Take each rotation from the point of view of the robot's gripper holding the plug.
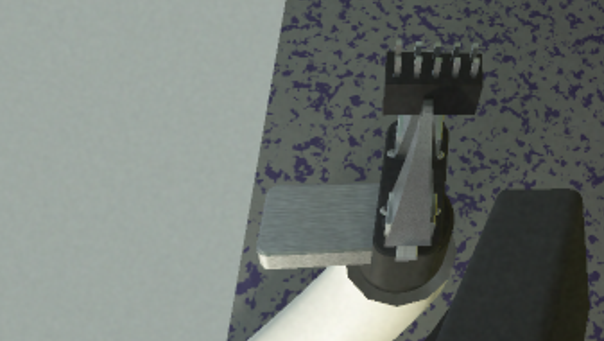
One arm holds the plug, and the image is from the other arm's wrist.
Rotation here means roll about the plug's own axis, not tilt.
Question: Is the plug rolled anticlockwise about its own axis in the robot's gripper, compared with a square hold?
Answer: No

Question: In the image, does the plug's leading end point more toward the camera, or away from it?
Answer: Toward
